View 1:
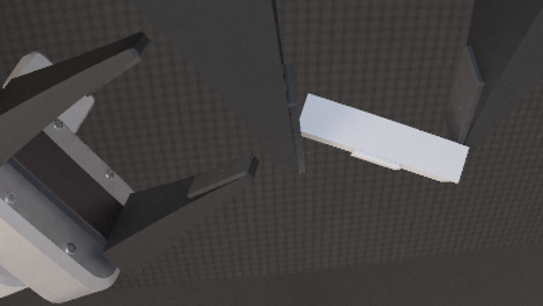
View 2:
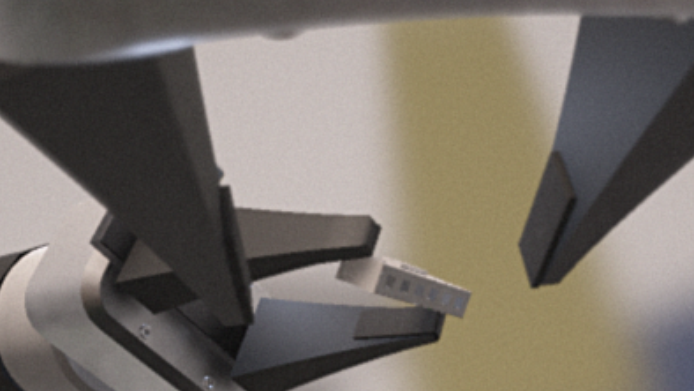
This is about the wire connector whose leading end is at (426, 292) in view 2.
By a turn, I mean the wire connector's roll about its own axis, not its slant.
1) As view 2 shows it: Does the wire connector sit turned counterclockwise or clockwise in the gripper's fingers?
Counterclockwise
